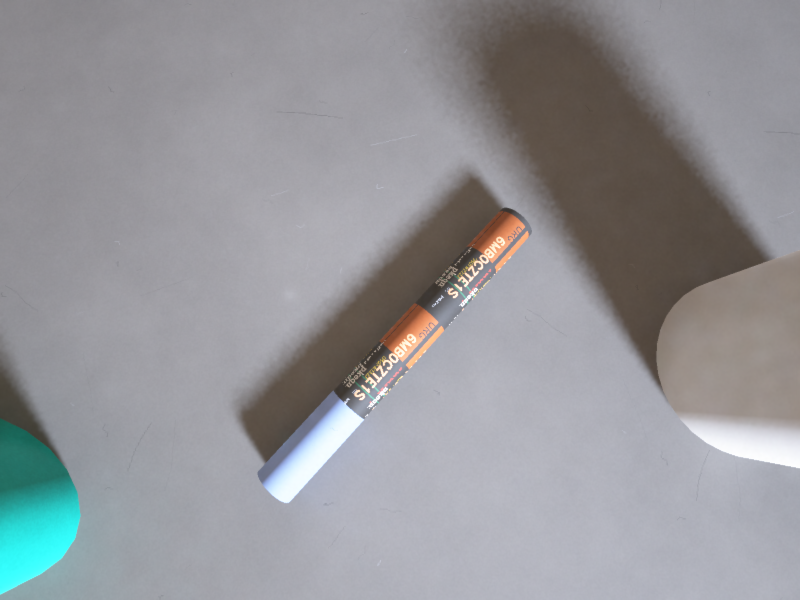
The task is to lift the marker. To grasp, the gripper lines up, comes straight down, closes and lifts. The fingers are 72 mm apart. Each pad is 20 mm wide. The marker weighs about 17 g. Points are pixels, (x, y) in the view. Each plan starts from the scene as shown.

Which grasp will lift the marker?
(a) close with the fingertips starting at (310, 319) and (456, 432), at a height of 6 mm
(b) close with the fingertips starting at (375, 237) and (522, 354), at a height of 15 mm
(a)

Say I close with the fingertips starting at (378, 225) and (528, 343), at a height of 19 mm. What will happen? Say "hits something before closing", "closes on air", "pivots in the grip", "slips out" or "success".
closes on air

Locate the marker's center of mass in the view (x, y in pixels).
(401, 347)

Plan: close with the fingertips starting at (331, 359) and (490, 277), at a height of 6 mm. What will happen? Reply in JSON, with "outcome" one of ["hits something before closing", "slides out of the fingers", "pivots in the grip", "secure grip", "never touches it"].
{"outcome": "hits something before closing"}

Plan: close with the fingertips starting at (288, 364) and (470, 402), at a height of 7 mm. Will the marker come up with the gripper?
Yes.

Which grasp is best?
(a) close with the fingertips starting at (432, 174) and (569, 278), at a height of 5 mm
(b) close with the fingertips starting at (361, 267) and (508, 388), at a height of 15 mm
(a)

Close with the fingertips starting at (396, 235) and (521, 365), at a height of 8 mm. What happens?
It's held firmly, and lifts cleanly.

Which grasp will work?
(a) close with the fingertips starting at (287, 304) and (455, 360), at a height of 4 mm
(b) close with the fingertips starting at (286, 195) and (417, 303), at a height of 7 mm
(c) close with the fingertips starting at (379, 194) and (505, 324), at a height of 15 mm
(a)

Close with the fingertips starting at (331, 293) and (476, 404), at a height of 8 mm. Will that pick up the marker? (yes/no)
yes
